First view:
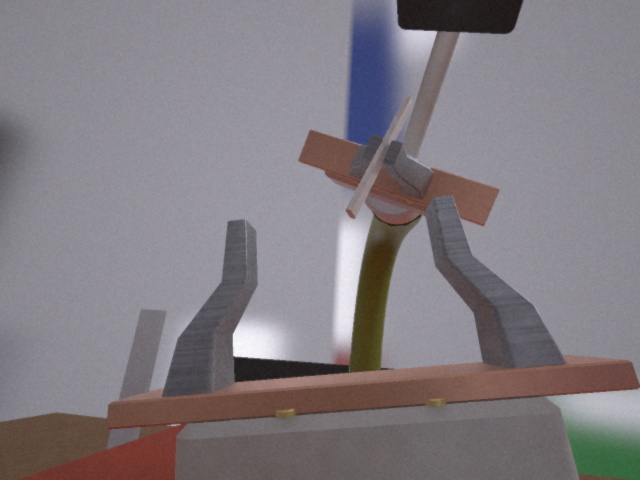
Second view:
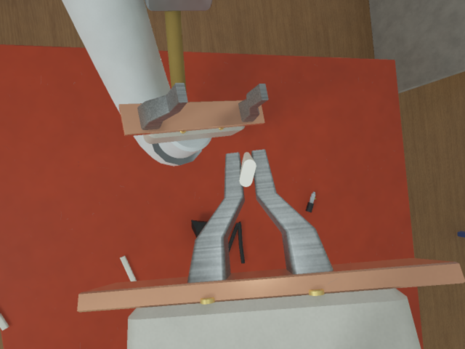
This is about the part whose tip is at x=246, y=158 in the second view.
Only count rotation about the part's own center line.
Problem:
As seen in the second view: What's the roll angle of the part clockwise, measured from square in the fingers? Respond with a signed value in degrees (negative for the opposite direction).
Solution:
21

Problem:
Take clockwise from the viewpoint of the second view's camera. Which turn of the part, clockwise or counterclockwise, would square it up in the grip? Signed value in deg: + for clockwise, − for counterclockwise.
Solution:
-21

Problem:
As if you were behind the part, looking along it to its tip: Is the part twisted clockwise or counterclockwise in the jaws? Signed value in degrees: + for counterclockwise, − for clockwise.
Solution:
-21

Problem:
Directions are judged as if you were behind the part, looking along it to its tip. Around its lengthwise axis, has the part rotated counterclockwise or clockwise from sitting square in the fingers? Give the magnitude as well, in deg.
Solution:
Clockwise, 21°
